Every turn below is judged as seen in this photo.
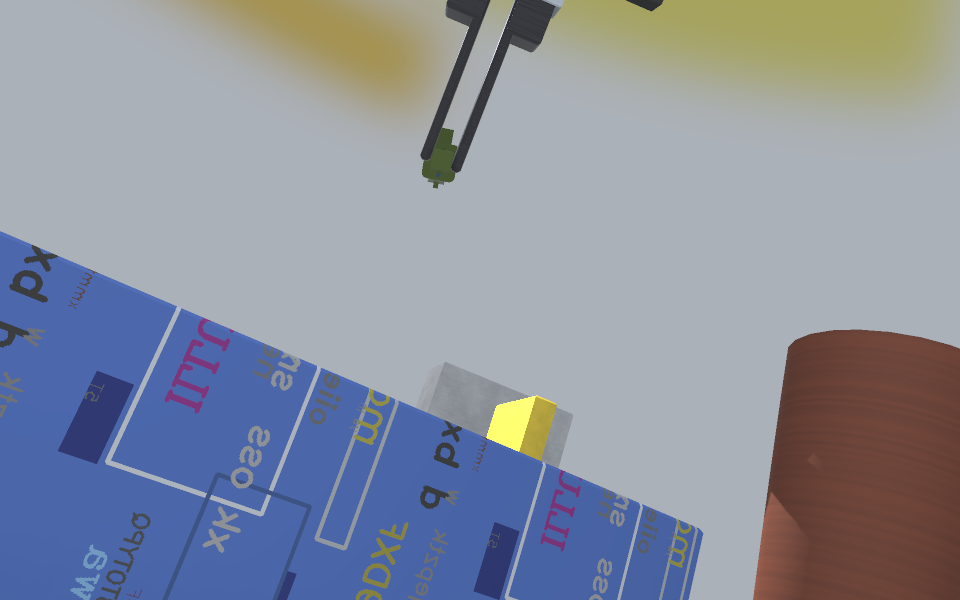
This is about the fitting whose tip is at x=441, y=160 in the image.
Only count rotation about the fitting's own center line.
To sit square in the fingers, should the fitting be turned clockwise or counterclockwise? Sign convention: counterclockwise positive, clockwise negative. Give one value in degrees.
-10.8

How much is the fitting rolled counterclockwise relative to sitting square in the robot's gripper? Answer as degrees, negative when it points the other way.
10.8
